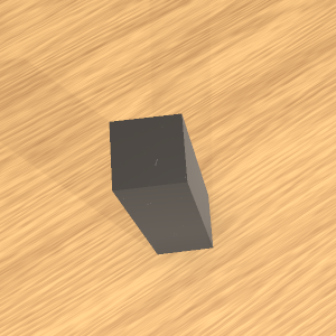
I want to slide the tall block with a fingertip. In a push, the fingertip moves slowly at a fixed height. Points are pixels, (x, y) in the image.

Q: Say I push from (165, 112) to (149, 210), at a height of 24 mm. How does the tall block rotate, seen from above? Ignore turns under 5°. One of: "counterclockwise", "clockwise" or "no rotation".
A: counterclockwise
